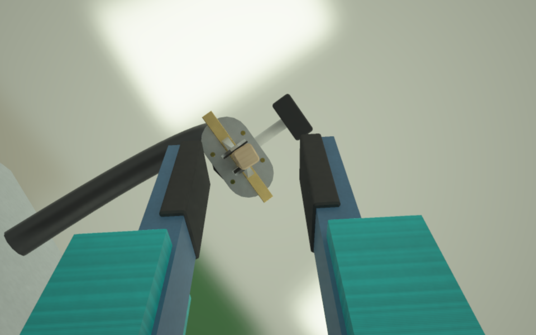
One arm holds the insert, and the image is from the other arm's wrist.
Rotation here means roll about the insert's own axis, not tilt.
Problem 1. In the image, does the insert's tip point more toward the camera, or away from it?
toward

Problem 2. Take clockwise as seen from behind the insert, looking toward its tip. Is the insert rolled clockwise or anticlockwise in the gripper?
anticlockwise
